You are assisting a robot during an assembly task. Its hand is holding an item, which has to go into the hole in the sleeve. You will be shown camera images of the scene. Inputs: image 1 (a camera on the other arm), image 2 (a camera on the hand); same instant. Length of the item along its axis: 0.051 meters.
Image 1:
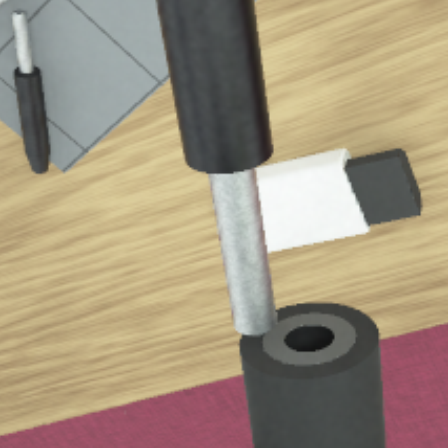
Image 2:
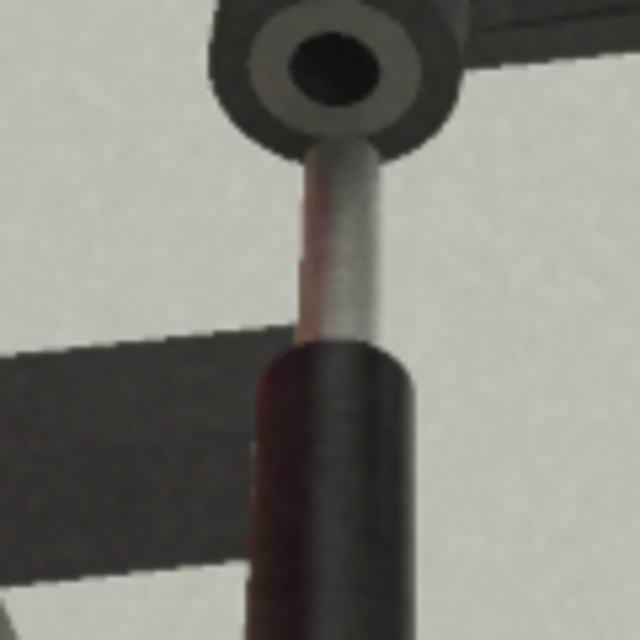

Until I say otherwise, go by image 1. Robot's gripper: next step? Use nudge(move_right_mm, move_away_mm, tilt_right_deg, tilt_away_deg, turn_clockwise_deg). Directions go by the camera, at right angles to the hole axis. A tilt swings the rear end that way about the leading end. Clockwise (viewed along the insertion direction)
nudge(4.7, -1.3, 1, 3, 0)
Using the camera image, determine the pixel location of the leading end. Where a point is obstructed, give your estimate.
(256, 327)
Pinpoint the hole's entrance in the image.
(309, 338)
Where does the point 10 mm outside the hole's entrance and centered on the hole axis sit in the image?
(299, 243)
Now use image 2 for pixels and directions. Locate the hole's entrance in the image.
(334, 69)
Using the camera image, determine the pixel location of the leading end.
(343, 159)
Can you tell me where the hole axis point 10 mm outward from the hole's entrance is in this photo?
(319, 193)
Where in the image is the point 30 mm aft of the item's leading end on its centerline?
(331, 585)
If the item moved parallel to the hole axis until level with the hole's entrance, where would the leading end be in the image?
(345, 146)
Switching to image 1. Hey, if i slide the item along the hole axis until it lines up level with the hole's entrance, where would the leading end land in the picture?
(257, 337)
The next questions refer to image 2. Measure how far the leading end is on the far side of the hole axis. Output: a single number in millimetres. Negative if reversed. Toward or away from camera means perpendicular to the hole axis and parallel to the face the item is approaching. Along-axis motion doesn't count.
4.8
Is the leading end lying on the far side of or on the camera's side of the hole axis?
Far side
